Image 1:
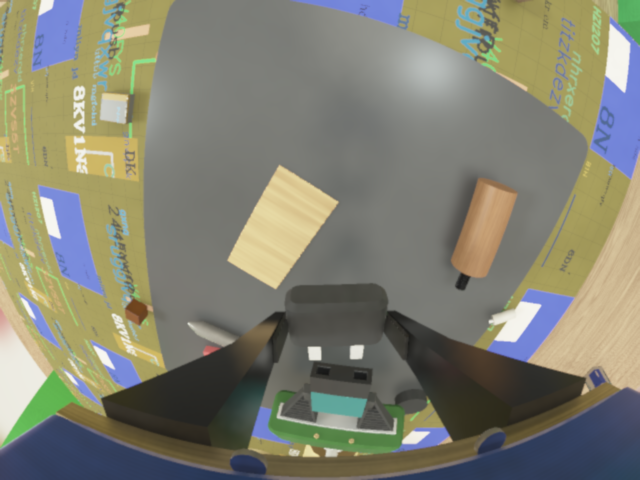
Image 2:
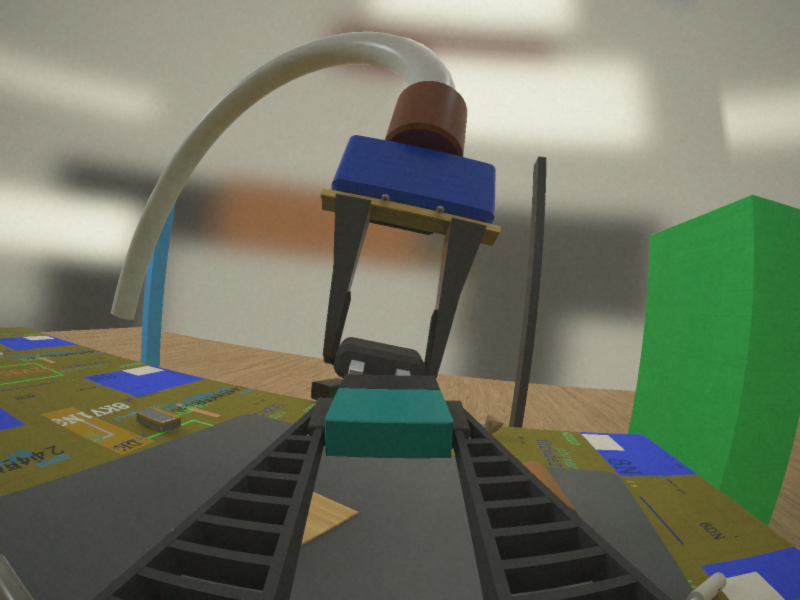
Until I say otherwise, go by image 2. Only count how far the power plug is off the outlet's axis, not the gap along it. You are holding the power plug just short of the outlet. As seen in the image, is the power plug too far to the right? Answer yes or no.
No
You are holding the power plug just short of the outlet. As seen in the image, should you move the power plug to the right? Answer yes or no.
Yes
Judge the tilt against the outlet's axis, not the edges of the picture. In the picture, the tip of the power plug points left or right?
right
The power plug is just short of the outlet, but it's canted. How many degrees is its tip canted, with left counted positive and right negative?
-2°
